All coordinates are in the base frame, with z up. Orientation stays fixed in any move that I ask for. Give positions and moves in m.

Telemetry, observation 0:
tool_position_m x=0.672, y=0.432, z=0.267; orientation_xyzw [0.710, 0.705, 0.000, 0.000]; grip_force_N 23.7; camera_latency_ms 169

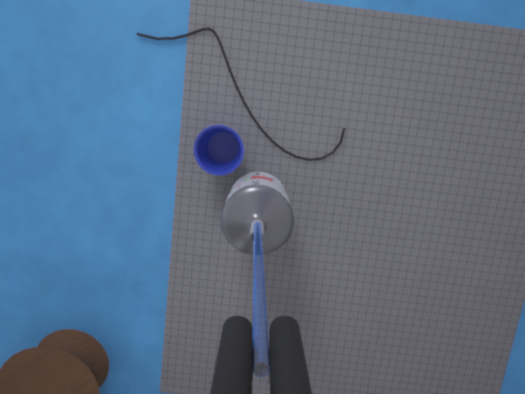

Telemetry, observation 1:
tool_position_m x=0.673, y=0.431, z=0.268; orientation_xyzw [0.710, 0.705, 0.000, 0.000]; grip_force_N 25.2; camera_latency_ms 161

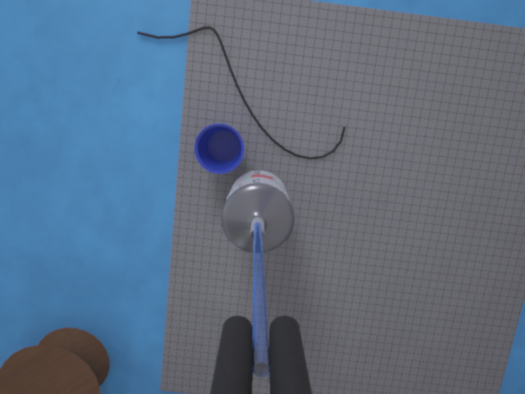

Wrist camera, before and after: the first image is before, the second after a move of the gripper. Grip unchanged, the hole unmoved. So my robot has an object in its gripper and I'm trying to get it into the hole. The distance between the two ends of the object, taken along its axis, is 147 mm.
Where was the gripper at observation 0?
x=0.672, y=0.432, z=0.267

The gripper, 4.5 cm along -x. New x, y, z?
x=0.628, y=0.431, z=0.268
